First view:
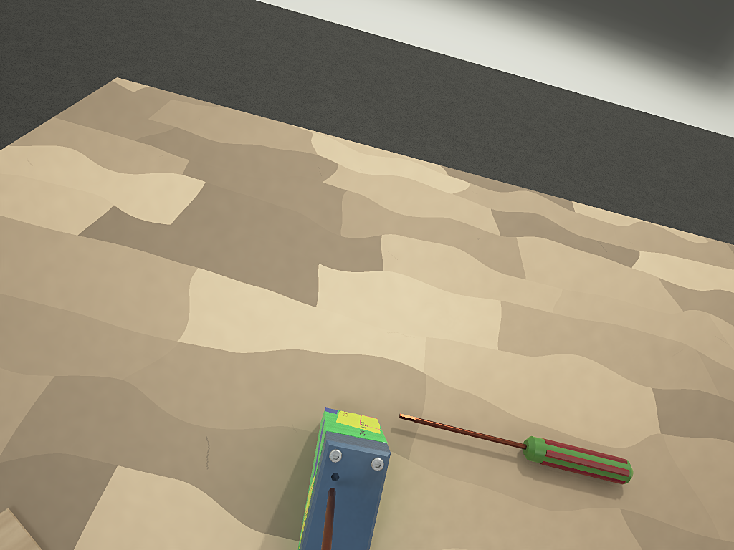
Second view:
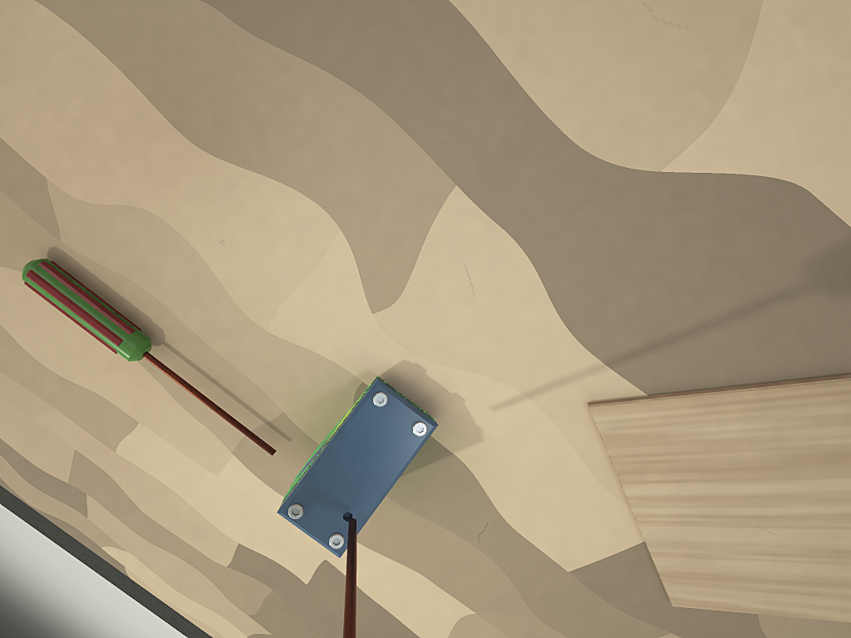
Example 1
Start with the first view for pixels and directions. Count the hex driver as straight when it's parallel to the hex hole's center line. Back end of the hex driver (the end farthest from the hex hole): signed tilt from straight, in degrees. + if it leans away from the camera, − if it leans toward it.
-4°
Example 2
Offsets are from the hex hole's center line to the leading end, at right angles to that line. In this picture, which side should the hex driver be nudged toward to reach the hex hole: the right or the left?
It should be nudged toward the right.
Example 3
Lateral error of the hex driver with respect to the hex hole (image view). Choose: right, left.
Left
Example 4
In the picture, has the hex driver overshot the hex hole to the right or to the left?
It has overshot to the left.
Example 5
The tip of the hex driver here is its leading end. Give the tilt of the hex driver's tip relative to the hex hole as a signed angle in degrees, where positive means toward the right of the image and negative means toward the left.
+3°
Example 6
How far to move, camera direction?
2 mm toward the camera.
